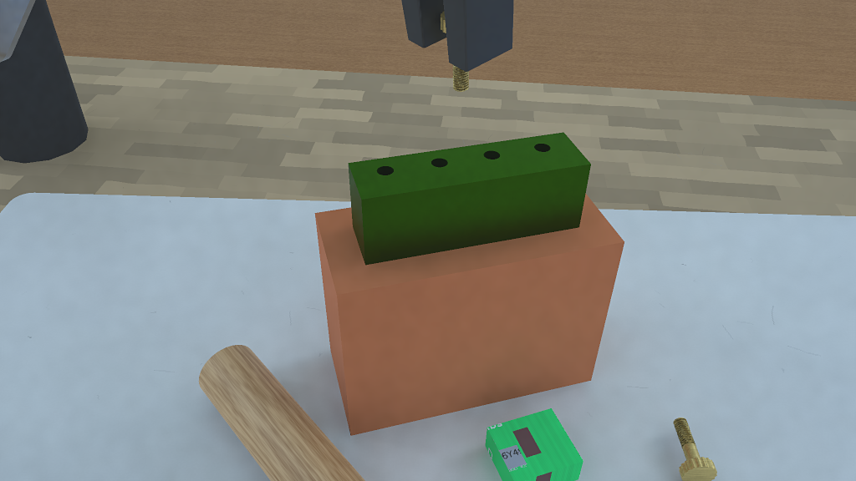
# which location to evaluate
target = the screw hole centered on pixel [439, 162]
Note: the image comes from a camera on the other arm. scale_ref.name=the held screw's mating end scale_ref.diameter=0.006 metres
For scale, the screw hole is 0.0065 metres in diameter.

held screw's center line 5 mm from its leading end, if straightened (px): [461, 75]
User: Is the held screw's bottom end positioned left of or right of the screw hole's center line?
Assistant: right
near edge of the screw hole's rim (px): [439, 167]
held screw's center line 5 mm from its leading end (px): [460, 75]
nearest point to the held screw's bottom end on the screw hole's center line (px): [441, 94]
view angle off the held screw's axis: 62°
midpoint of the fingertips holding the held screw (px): [459, 43]
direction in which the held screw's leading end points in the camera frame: [0.03, 0.77, 0.64]
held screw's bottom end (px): [460, 88]
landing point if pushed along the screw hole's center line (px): [457, 155]
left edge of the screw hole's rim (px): [431, 162]
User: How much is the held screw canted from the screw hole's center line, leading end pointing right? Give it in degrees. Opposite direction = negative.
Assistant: 2
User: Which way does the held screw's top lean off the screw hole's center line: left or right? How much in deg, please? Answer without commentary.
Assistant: 2° left
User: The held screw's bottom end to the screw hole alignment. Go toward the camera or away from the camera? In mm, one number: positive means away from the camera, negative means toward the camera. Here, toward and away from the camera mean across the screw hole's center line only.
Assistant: -5.5
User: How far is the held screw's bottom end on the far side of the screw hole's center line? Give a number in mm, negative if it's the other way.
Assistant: 5.5
